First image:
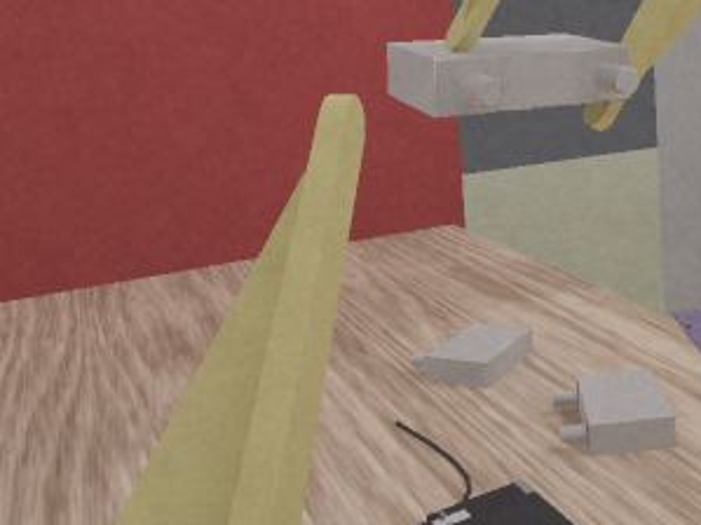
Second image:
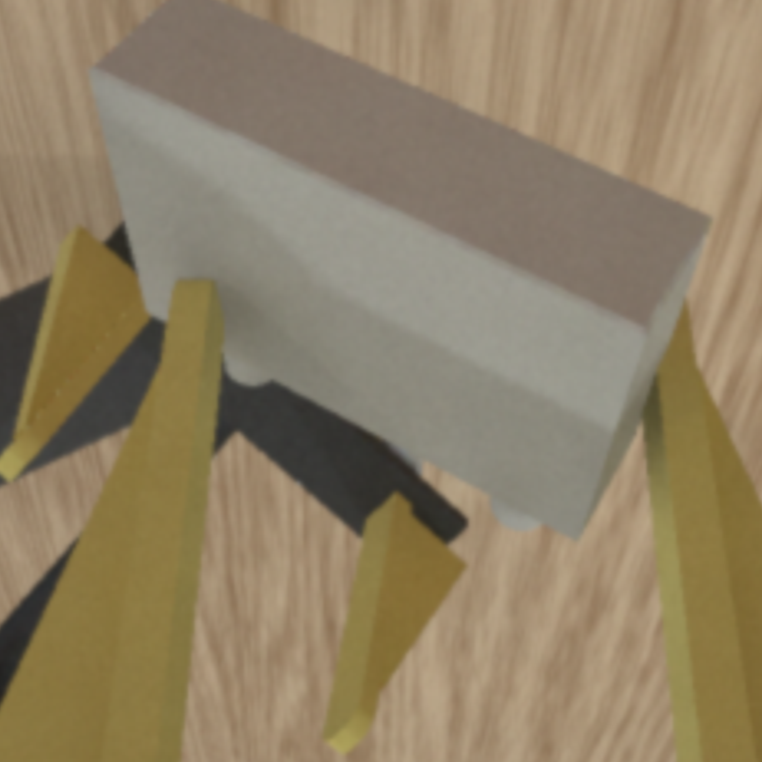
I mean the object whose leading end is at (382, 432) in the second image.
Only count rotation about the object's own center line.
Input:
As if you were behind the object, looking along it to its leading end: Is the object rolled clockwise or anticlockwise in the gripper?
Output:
Clockwise
